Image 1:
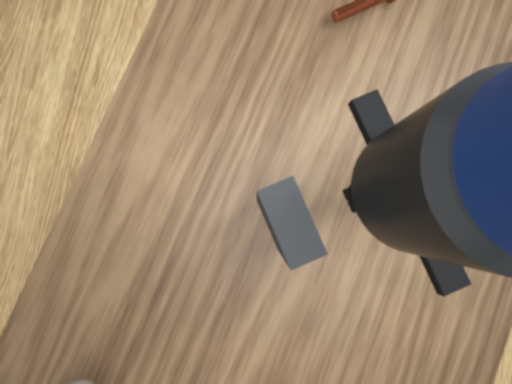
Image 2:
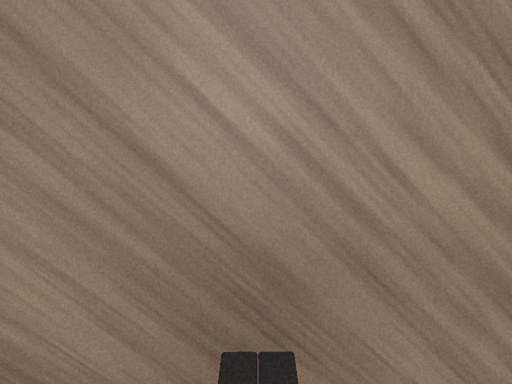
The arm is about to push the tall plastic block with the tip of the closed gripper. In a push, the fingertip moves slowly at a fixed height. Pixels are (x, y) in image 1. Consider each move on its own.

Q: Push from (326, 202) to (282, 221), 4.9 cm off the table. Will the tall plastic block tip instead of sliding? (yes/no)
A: yes

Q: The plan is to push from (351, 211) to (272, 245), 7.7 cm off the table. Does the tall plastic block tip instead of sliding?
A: Yes
